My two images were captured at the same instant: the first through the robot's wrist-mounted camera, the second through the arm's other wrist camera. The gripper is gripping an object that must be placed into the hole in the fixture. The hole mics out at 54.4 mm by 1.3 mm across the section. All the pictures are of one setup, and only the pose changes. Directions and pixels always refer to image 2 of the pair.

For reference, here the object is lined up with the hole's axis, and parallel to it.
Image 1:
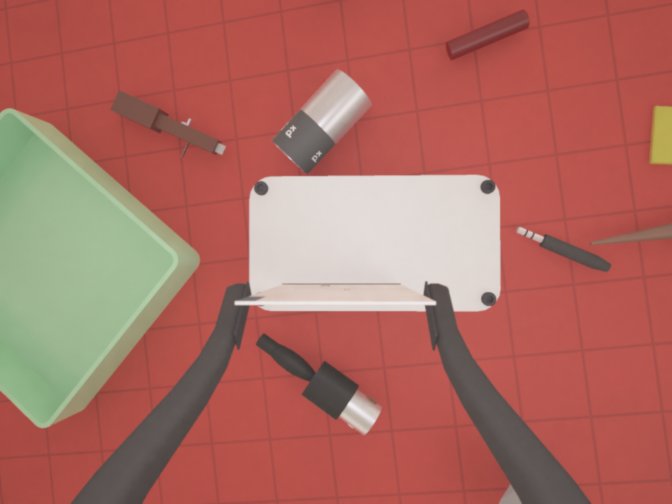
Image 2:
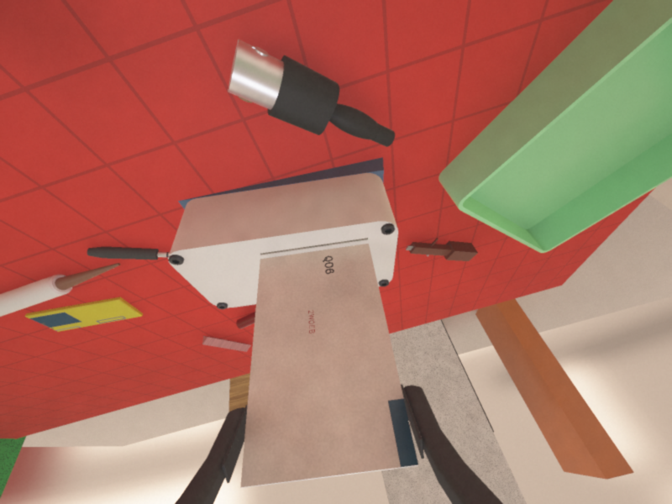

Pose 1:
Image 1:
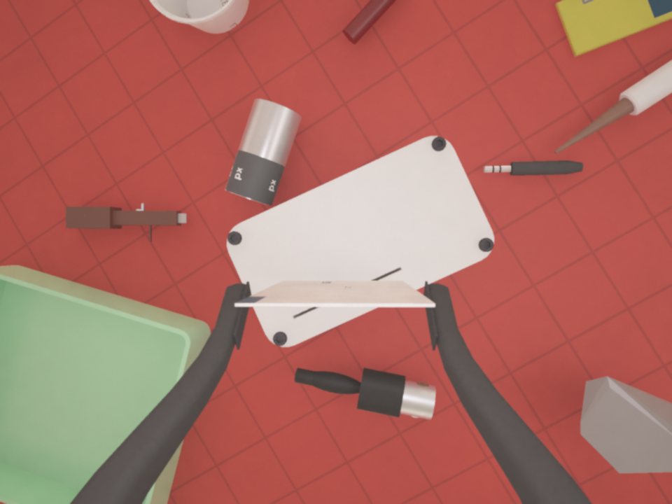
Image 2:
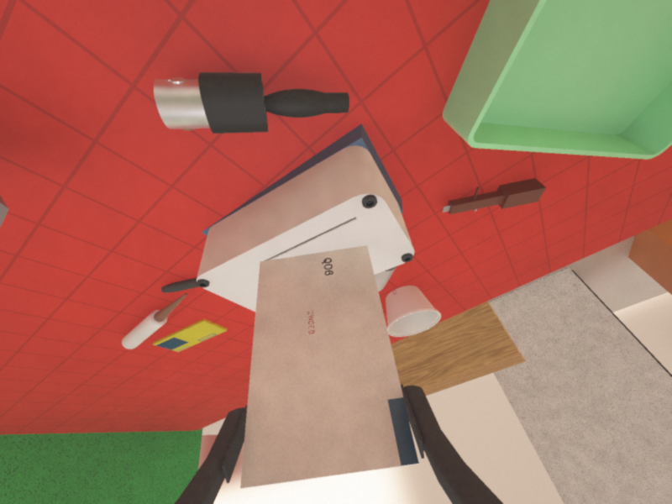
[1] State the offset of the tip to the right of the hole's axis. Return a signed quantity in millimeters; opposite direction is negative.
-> 2.8
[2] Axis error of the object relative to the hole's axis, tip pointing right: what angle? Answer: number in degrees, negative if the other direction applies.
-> 0
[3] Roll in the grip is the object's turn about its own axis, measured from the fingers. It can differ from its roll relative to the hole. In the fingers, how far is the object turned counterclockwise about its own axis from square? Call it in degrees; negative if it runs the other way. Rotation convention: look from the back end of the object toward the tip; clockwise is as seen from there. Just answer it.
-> 0
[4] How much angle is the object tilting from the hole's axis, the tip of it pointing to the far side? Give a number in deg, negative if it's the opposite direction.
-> 2
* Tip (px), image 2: [313, 253]
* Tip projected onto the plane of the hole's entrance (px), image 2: [313, 247]
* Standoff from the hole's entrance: 3.9 mm

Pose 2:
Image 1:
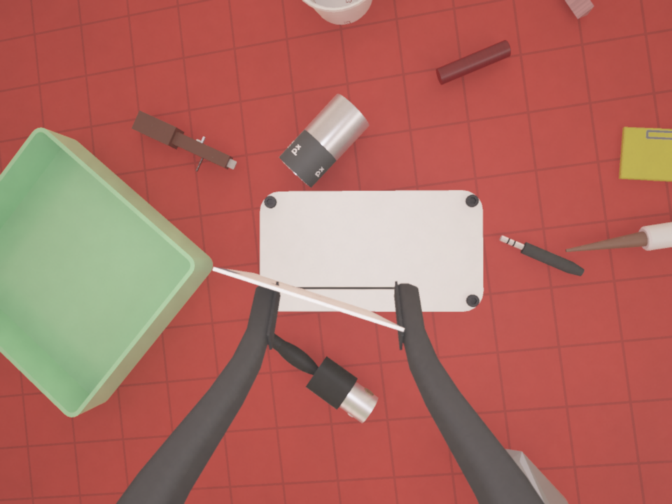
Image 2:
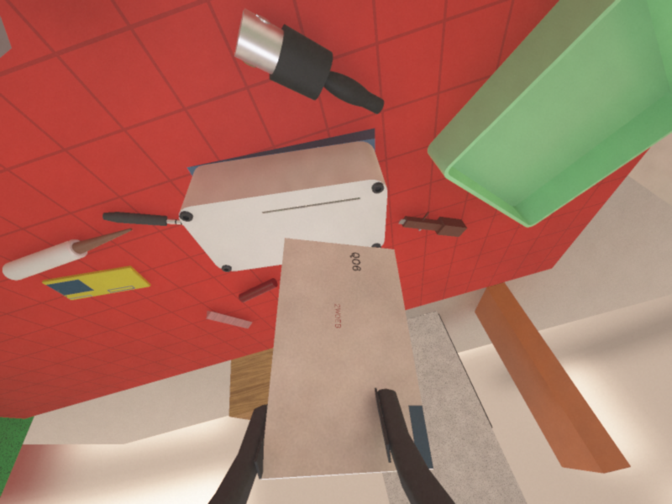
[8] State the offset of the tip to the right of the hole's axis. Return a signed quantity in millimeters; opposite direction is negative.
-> 13.4
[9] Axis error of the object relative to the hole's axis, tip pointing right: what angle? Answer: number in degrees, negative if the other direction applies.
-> 4
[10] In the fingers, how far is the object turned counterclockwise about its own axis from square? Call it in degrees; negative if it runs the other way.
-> -18
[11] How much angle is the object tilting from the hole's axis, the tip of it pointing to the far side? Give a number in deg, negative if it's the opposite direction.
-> -3
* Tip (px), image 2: [341, 244]
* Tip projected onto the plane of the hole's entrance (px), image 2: [335, 202]
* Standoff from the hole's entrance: 29.9 mm
